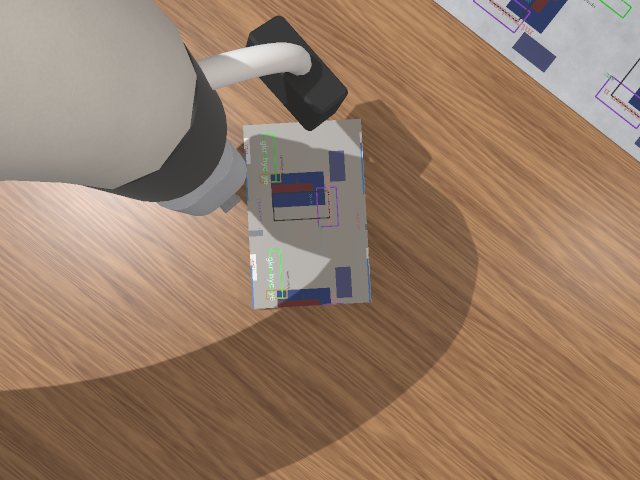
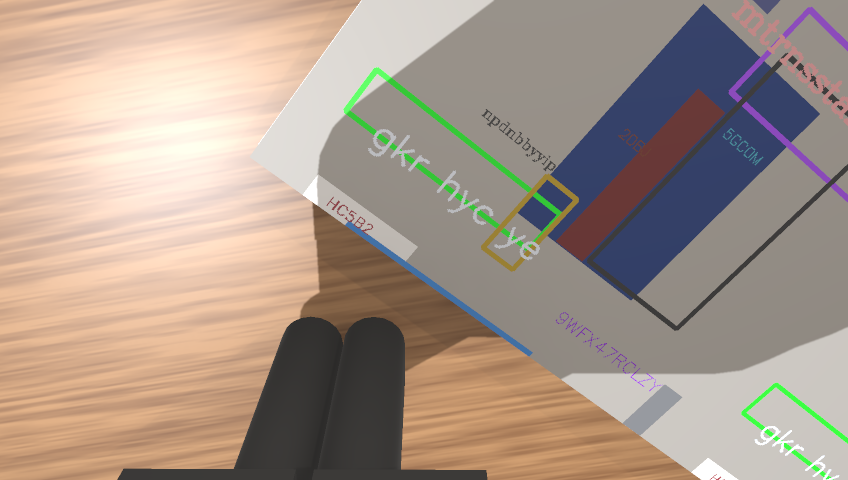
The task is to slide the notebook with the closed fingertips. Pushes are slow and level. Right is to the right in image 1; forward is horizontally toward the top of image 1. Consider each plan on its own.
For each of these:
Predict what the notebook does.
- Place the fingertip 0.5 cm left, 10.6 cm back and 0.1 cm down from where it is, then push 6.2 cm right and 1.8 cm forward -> It slides, and turns counterclockwise by about 20° (seen from above).
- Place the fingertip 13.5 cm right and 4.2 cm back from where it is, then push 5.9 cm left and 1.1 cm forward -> It slides along with almost no turn.
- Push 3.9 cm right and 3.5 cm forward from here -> It slides, and turns clockwise by about 20° (seen from above).
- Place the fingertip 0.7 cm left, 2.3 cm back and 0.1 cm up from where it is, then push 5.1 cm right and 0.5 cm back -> It slides along with almost no turn.
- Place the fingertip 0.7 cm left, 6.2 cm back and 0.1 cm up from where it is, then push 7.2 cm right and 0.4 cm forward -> It slides, and turns counterclockwise by about 25° (seen from above).
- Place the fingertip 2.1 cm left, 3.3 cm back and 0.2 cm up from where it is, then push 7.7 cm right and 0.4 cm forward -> It slides along with almost no turn.
